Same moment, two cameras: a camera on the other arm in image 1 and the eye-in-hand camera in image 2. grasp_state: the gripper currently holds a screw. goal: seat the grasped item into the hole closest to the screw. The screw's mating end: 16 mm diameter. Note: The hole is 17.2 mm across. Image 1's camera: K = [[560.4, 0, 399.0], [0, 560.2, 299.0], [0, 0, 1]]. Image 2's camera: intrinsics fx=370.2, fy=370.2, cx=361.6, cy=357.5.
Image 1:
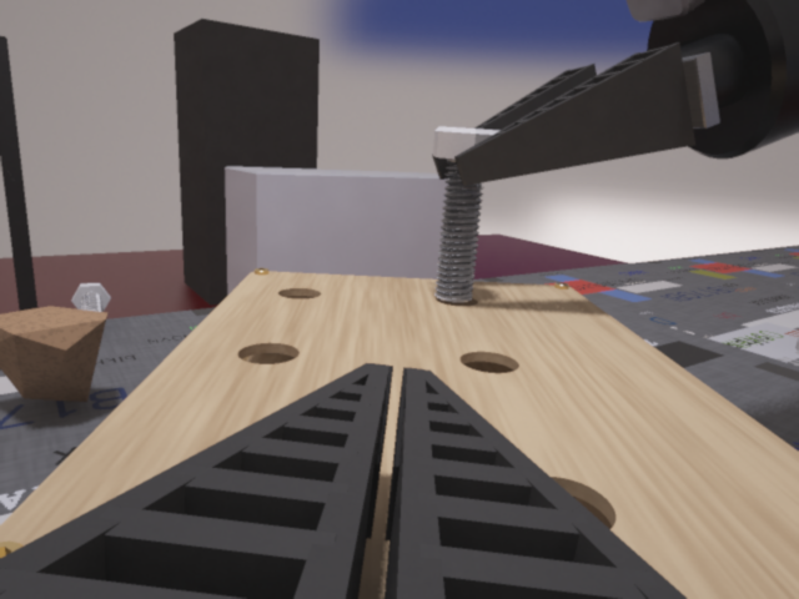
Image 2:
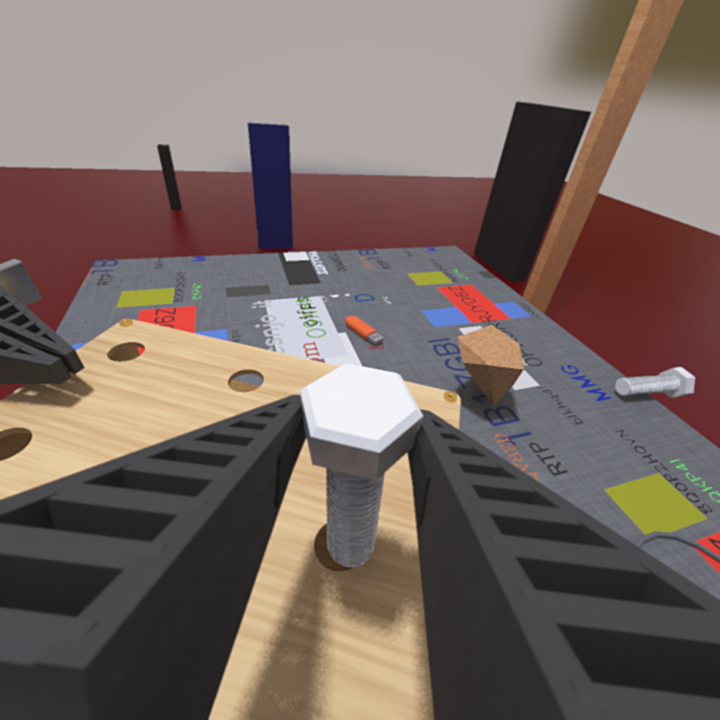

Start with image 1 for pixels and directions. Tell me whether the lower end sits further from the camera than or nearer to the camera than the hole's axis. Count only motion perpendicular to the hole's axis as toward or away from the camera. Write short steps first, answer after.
Image 1: lower end at (453, 297), hole at (456, 300)
Image 2: lower end at (350, 543), hole at (339, 544)
Let g be the gap along the axis, d the offset away from image 1's camera, and s the offset to the right in image 1
s ≈ -1.6 mm
In image 1 it looks 1.2 mm out along the axis: 0.97 g + 0.26 d = 1.2
In image 2 it looks 3.6 mm across the axis (right is positive): 0.94 d - 0.34 s = 3.6
Solving: g = 0.4 mm, d = 3.3 mm
Answer: further
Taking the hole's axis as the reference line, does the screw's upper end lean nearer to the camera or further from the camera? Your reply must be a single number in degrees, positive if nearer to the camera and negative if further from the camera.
2
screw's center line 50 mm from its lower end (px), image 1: (465, 174)
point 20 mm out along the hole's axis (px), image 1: (461, 252)
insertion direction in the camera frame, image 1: [-0.06, 0.96, 0.26]
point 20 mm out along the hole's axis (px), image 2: (343, 512)
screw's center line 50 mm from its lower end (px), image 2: (357, 446)
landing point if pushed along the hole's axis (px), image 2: (350, 544)
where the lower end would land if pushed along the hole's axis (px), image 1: (453, 298)
